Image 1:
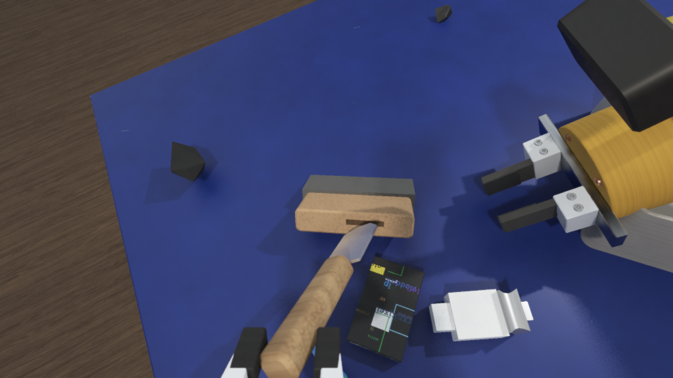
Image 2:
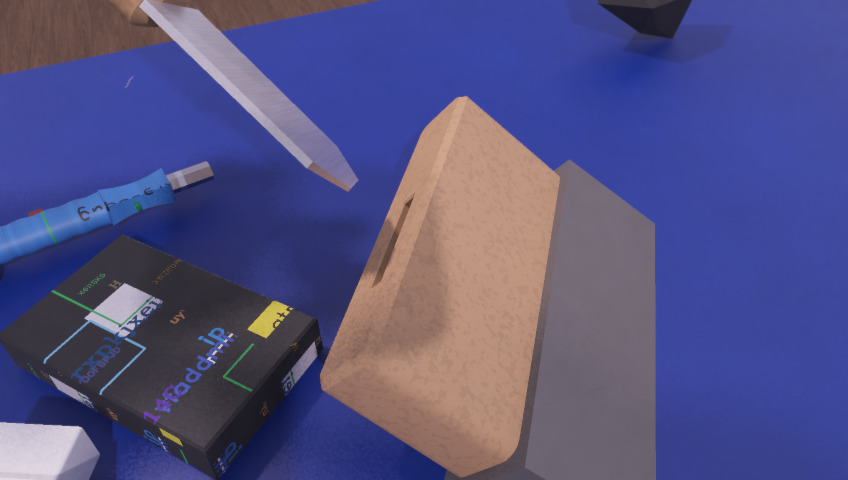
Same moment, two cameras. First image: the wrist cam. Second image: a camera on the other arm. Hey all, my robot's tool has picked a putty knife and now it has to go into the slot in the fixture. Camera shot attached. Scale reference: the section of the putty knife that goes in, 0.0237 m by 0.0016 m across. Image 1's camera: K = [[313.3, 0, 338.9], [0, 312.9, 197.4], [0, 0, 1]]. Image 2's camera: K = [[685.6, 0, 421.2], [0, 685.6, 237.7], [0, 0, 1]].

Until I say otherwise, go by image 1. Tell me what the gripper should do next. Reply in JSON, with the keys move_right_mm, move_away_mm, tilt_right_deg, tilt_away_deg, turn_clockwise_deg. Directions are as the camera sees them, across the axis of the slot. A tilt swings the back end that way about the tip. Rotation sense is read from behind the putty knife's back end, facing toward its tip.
{"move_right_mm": 0.5, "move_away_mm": 5.2, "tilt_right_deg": 11, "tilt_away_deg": -2, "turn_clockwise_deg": 29}

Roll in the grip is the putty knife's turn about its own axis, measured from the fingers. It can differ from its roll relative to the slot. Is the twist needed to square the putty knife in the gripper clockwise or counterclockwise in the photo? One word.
clockwise
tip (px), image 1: [363, 225]
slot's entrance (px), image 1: [364, 223]
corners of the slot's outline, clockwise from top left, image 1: [346, 219], [383, 222], [383, 227], [346, 224]
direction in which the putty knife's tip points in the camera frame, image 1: [0.34, -0.37, 0.87]
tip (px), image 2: [353, 185]
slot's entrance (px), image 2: [392, 238]
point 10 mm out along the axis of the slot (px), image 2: [353, 209]
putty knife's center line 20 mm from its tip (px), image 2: [276, 111]
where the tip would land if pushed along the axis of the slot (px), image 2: [407, 226]
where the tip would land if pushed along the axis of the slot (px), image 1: [365, 216]
